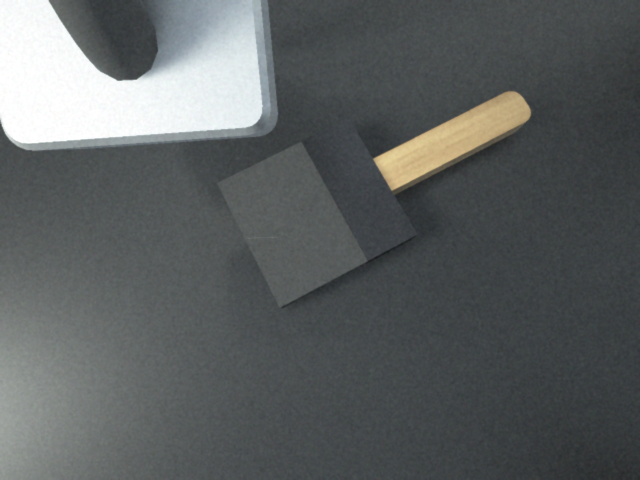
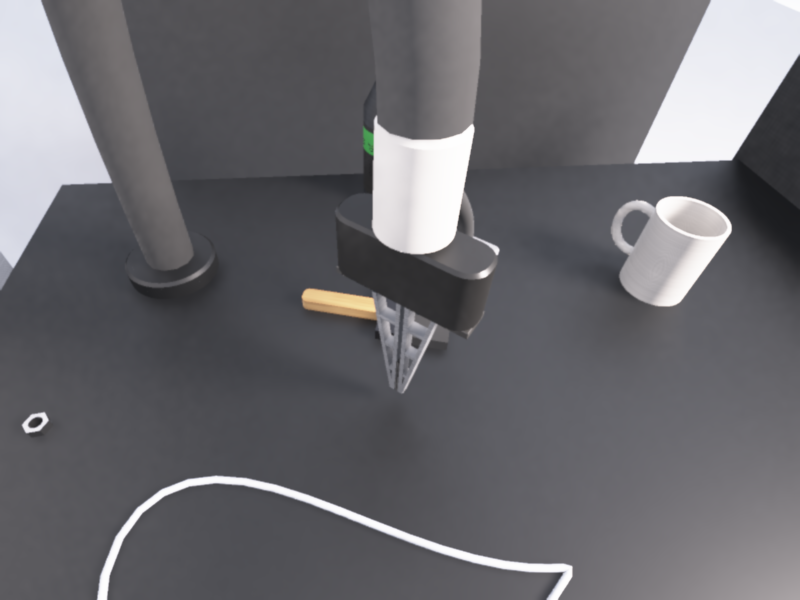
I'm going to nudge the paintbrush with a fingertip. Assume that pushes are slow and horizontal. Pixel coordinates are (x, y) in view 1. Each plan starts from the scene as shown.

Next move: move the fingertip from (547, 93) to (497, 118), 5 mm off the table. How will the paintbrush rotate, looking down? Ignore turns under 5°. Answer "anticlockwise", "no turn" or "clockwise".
no turn

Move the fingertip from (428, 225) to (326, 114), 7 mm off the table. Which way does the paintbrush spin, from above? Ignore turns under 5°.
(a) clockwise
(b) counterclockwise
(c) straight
b

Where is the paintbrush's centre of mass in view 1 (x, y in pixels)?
(358, 190)

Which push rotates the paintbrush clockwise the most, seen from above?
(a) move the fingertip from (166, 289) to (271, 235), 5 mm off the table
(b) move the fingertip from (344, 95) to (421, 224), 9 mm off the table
(b)

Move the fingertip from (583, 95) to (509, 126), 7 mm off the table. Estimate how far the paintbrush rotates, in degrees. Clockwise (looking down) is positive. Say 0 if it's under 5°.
0

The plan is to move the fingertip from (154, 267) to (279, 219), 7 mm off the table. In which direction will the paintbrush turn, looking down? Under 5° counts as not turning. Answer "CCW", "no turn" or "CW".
no turn

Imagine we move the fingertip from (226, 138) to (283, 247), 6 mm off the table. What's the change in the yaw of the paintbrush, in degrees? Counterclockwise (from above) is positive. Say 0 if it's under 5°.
28

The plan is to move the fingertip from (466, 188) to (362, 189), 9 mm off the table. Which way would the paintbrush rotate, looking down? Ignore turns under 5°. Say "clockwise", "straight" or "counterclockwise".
straight
